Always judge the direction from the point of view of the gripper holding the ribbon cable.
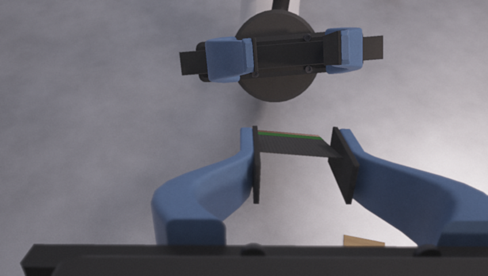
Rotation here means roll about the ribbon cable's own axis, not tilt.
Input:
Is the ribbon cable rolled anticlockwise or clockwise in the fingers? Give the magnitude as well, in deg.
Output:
clockwise, 4°
